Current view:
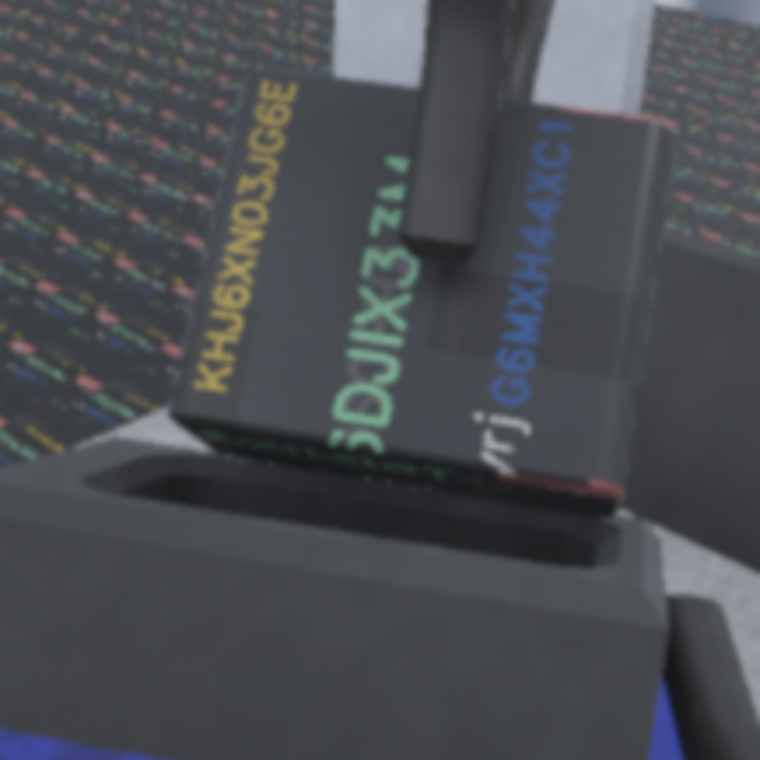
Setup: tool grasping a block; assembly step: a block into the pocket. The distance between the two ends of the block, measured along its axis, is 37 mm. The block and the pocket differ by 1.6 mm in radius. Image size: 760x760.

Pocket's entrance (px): (362, 504)
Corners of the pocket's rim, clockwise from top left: (84, 485), (178, 453), (604, 520), (596, 568)
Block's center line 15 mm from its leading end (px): (426, 329)
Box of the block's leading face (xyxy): [163, 416, 619, 521]
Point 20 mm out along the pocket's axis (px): (388, 304)
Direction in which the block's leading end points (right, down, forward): [-0.18, 0.96, -0.23]
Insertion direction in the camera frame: [-0.13, 0.99, 0.07]
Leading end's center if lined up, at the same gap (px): (366, 469)
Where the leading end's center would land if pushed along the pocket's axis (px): (395, 506)

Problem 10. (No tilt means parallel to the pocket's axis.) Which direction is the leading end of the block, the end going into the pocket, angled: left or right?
left

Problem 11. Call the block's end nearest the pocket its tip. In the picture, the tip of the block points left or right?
left

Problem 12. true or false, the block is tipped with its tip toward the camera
true

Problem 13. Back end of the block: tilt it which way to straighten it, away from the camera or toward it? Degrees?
Toward the camera, 17°

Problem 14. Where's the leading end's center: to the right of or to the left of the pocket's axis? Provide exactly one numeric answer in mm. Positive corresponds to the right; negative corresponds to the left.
3.3

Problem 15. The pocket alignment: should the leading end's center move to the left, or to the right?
Left

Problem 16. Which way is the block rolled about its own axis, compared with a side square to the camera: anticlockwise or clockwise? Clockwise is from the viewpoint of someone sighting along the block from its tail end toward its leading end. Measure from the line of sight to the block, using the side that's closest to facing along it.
Clockwise
